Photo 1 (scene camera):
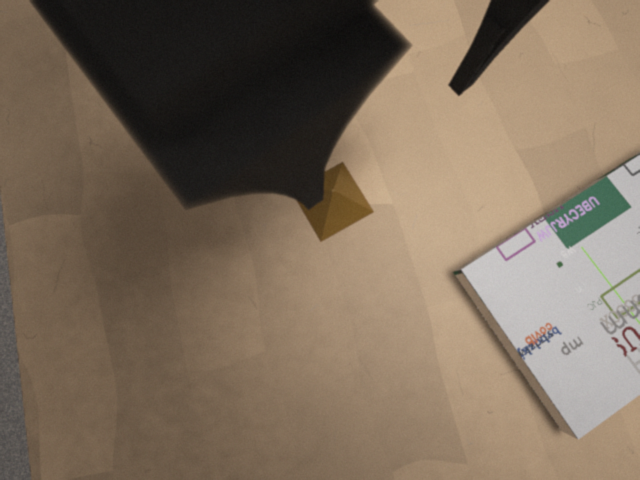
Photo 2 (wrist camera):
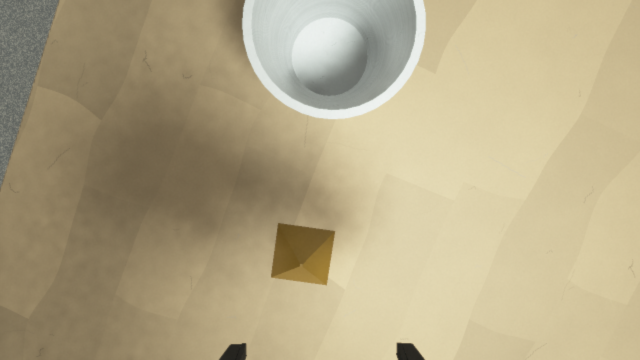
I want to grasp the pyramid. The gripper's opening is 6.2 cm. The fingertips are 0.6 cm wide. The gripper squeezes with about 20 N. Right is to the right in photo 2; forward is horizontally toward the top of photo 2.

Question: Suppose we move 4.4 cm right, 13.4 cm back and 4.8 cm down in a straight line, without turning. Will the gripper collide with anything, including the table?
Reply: No
